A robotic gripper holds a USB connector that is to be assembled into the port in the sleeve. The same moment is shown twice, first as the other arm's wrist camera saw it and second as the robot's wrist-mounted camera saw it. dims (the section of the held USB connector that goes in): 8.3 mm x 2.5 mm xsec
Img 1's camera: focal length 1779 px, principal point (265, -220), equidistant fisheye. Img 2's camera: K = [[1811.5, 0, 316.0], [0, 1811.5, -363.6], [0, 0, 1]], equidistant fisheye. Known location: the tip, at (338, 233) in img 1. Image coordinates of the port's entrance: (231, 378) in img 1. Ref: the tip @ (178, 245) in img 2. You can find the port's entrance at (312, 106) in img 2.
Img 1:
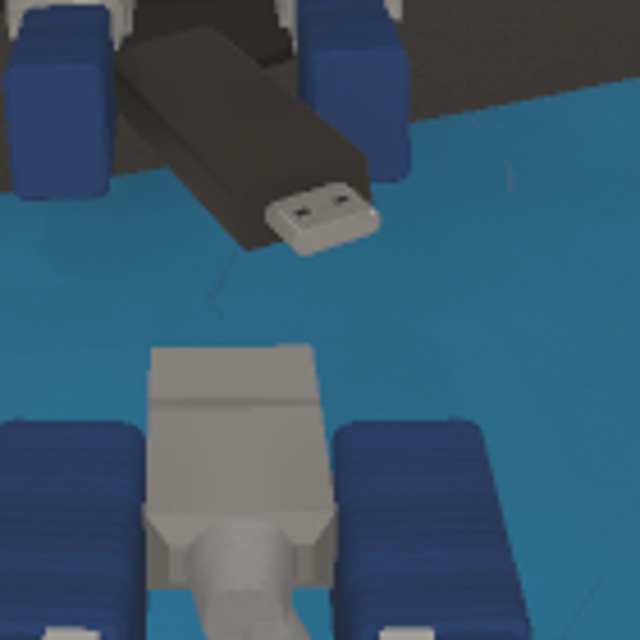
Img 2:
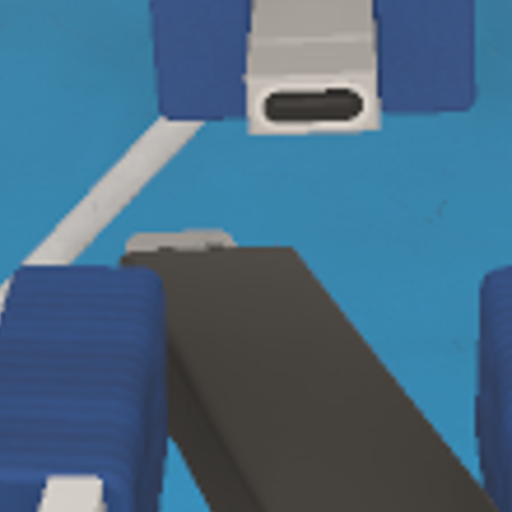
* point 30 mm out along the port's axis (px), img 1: (222, 216)
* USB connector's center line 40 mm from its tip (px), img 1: (183, 86)
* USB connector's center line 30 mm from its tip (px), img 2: (308, 449)
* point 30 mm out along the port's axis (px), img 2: (309, 270)
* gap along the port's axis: 25.7 mm
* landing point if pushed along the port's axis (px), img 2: (200, 108)
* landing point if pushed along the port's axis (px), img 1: (367, 374)
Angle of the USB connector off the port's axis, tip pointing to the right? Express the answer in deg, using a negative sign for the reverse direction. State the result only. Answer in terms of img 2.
-19.1
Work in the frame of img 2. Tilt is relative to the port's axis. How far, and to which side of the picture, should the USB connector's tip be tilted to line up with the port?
19.1° to the right
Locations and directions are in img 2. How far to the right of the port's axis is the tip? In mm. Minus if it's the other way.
-9.8
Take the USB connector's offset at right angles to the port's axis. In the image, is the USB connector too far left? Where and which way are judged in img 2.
Yes
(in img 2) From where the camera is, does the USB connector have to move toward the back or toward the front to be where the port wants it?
front
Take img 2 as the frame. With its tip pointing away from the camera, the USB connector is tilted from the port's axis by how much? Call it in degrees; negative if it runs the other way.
3.6
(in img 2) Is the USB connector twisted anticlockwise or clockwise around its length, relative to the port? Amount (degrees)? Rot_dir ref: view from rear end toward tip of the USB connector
clockwise, 9.2 degrees
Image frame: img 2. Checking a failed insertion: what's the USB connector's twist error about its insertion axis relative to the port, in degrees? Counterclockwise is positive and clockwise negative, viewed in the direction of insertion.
-9.2°
